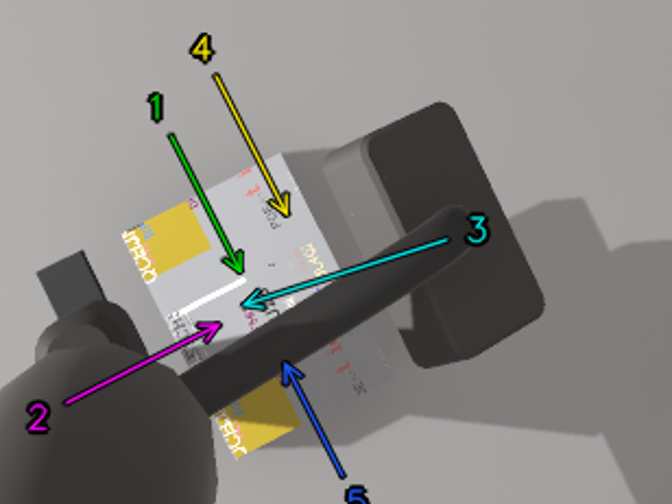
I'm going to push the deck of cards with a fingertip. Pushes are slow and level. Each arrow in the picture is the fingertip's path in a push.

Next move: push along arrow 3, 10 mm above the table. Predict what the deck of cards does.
It slides along with almost no turn.

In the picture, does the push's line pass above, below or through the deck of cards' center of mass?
Through it

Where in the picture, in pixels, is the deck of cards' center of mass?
(257, 303)

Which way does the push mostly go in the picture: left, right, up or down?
left

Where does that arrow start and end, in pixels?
From (447, 239) to (244, 304)
